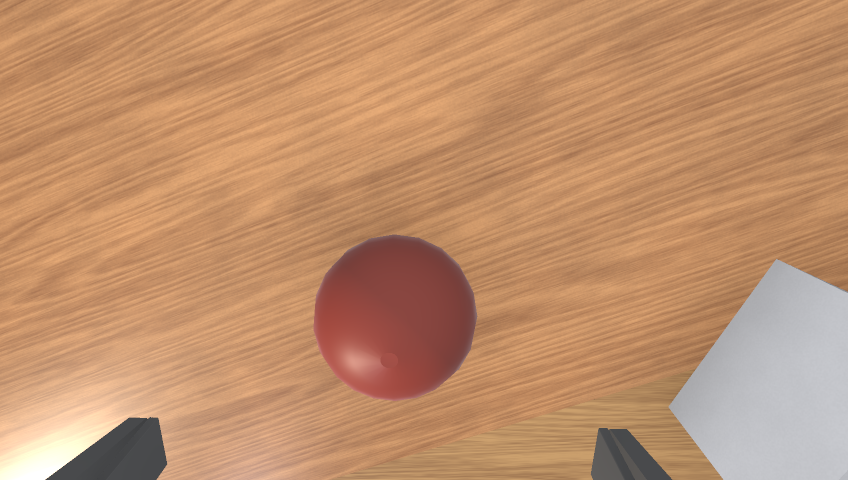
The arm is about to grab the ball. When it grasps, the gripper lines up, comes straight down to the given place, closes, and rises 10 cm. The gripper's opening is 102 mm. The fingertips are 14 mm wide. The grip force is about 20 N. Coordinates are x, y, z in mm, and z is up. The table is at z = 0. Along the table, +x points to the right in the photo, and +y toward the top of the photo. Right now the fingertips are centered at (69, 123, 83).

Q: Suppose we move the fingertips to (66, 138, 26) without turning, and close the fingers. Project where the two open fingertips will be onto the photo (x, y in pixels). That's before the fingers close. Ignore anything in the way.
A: (238, 283) and (532, 290)

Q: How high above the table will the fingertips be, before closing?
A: 26 mm

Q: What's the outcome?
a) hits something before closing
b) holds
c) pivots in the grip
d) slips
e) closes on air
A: b
